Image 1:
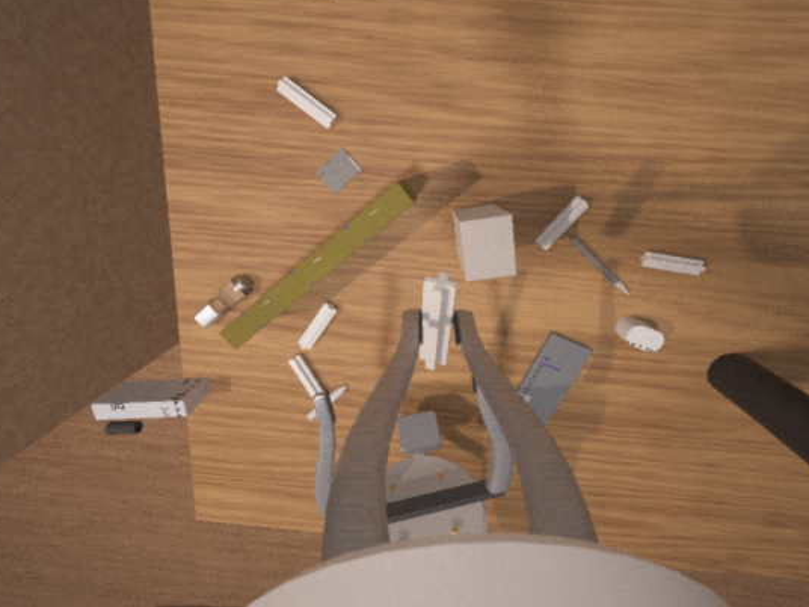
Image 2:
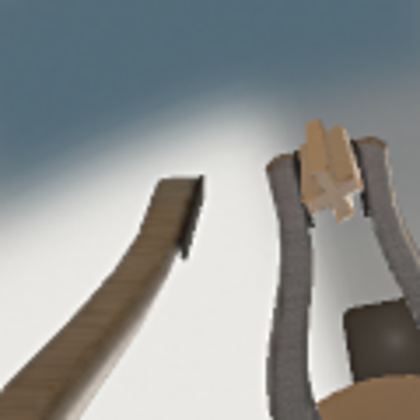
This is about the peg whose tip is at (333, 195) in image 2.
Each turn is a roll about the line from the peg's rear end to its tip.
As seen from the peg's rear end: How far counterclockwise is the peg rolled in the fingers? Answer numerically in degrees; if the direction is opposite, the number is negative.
-17.5
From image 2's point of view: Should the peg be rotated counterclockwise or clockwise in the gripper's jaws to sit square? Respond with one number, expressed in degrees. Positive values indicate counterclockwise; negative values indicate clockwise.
-17.5
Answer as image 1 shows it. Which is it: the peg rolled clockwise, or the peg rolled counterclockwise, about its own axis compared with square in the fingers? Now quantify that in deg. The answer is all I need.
Clockwise, 17.5 degrees
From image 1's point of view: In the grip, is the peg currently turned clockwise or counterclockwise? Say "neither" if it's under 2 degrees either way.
Clockwise
